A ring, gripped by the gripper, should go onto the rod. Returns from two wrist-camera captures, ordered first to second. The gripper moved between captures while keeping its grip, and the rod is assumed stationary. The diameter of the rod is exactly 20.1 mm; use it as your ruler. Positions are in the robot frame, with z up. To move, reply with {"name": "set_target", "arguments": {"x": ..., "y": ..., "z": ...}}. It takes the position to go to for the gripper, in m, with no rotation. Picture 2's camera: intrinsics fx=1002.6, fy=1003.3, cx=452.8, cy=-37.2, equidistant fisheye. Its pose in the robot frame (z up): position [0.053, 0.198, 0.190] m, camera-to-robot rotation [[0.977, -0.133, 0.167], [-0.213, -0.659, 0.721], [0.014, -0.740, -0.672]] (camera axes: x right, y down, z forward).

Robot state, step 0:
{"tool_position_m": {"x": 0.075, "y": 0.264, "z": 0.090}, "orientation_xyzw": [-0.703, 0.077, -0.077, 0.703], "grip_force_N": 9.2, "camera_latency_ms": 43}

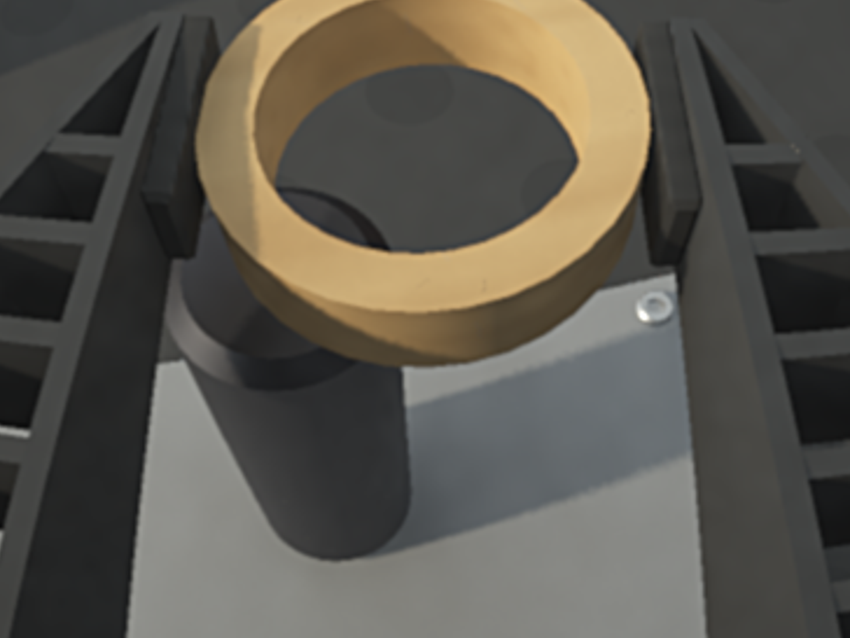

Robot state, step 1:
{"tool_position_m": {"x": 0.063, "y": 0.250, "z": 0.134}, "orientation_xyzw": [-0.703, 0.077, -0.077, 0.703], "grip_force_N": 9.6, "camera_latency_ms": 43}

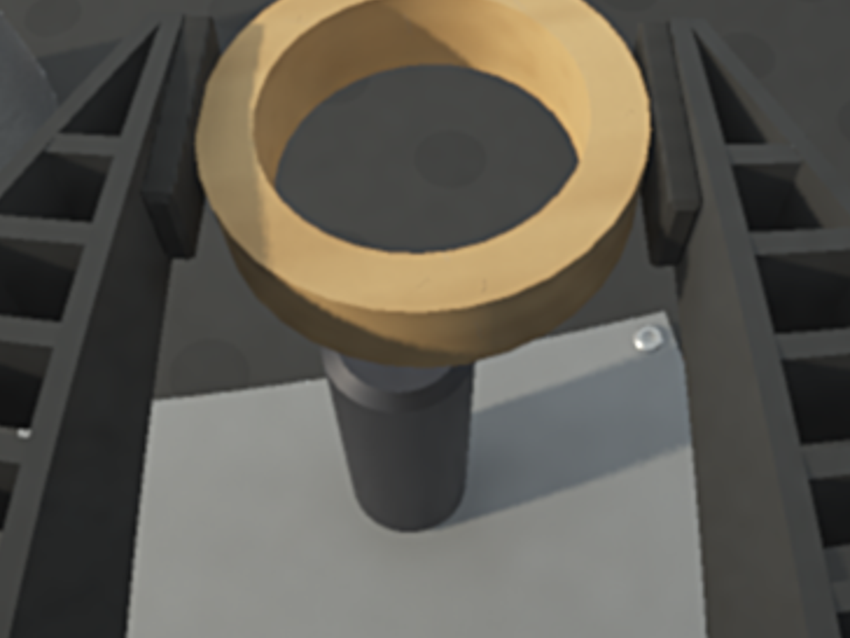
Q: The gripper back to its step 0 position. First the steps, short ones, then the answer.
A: Now at {"x": 0.063, "y": 0.250, "z": 0.134}
Move by {"x": 0.012, "y": 0.014, "z": -0.044}
x: 0.063 + 0.012 = 0.075
y: 0.250 + 0.014 = 0.264
z: 0.134 - 0.044 = 0.090
=> {"name": "set_target", "arguments": {"x": 0.075, "y": 0.264, "z": 0.090}}
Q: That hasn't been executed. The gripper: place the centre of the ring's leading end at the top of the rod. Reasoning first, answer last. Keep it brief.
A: Now at {"x": 0.063, "y": 0.250, "z": 0.134}
Move by {"x": -0.001, "y": 0.014, "z": -0.053}
x: 0.063 - 0.001 = 0.062
y: 0.250 + 0.014 = 0.264
z: 0.134 - 0.053 = 0.081
=> {"name": "set_target", "arguments": {"x": 0.062, "y": 0.264, "z": 0.081}}
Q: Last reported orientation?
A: [-0.703, 0.077, -0.077, 0.703]
